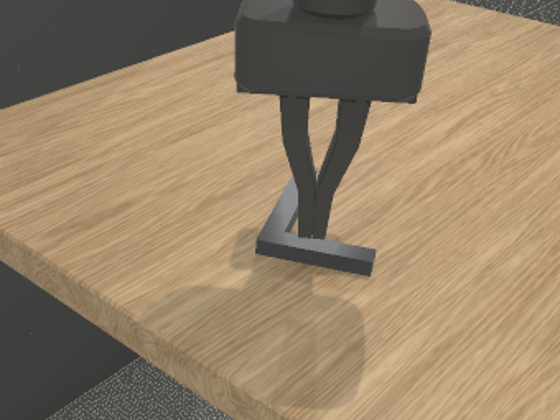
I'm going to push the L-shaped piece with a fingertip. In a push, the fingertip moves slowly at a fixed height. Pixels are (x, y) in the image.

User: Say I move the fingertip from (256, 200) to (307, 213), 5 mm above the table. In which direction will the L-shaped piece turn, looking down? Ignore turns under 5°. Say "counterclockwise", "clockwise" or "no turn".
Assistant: clockwise
